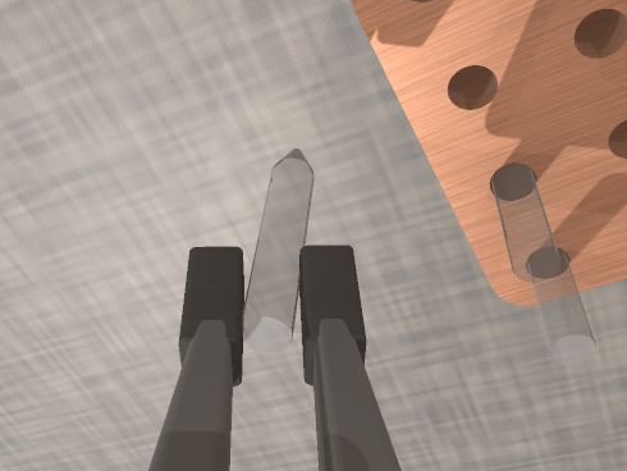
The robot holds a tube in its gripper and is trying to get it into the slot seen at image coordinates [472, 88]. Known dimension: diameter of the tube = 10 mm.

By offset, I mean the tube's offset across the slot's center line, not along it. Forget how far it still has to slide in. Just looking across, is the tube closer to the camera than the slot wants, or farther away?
farther away

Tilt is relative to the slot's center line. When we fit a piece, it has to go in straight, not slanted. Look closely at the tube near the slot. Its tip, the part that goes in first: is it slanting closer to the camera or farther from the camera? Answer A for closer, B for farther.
A

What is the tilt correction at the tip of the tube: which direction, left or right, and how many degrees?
Left, 3°

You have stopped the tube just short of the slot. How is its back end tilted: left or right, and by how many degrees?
Left, 3°

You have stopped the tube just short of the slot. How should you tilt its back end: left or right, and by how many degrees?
Right, 3°

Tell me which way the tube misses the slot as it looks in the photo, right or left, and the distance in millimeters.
Left, 41.2 millimeters

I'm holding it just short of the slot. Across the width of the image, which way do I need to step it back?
To the right.
